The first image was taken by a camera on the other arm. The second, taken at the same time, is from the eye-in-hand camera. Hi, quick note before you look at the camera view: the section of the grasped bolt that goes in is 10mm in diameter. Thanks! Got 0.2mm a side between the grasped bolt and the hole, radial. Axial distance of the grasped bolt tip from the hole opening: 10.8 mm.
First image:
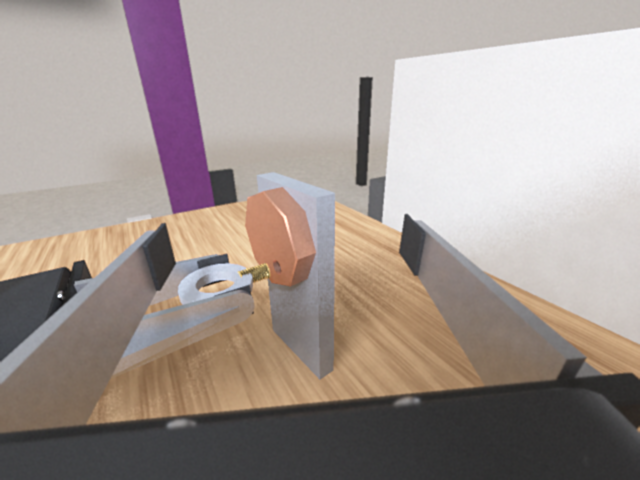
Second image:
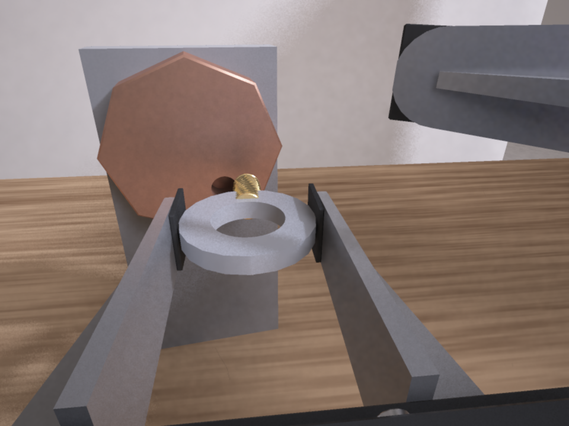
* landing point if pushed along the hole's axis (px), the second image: (242, 174)
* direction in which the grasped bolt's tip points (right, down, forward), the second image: [-0.11, -0.46, 0.88]
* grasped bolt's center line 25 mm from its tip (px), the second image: (248, 217)
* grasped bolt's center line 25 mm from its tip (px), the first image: (226, 283)
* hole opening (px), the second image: (224, 188)
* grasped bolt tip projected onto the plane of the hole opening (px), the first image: (282, 264)
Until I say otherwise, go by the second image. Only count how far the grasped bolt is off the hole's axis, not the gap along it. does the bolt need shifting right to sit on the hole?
no
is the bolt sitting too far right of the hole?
yes
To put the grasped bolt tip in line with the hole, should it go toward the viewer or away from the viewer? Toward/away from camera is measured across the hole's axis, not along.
away
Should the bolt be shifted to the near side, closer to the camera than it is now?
No
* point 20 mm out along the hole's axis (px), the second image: (230, 211)
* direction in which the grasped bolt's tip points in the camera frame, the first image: [0.86, -0.24, 0.46]
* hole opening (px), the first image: (277, 267)
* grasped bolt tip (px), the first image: (267, 270)
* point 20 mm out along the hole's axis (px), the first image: (249, 277)
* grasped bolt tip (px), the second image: (246, 185)
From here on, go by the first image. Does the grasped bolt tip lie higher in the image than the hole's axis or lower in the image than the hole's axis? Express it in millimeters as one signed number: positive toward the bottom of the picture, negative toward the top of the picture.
-0.1
